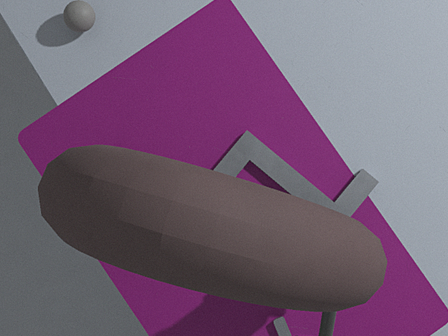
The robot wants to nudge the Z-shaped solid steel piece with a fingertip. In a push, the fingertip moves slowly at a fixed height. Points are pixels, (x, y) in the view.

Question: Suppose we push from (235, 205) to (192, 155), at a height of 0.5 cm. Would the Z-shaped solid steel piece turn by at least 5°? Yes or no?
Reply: Yes
